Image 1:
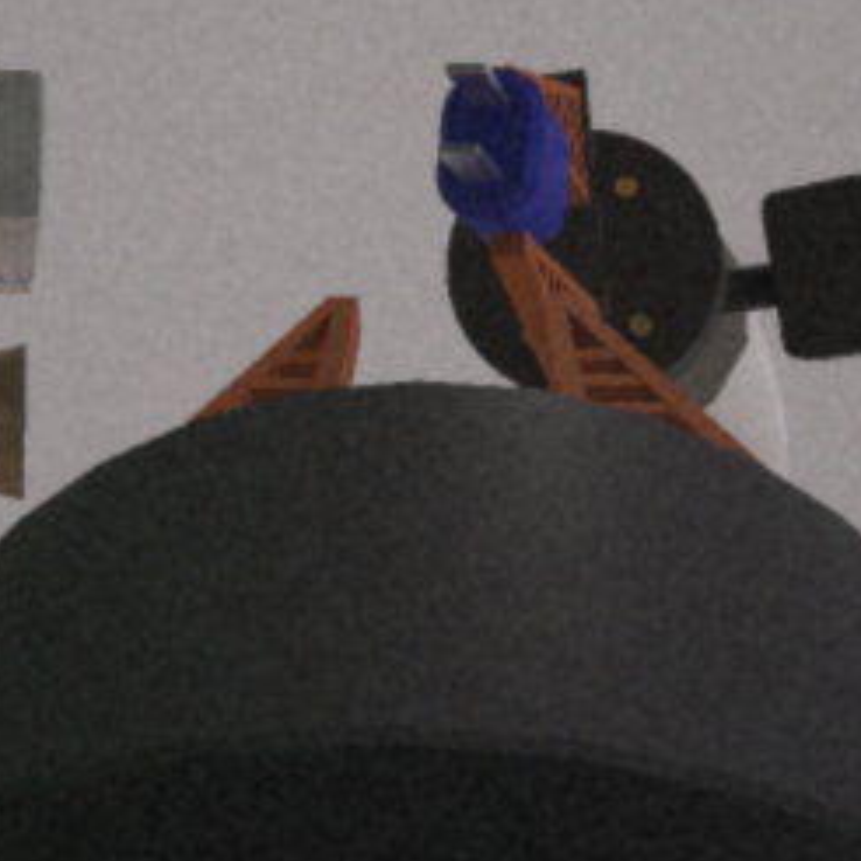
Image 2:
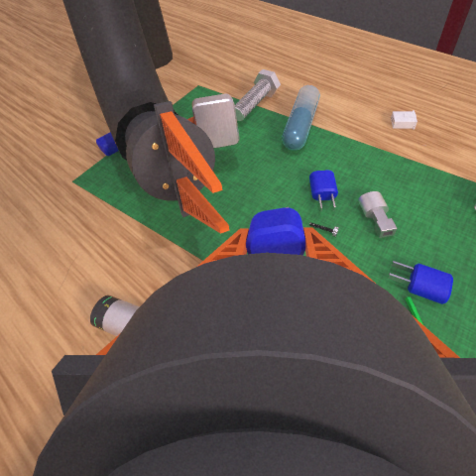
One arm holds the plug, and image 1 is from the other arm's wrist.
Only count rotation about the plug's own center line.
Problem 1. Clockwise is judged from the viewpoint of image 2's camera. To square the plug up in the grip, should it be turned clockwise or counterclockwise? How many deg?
Clockwise, 9.0°
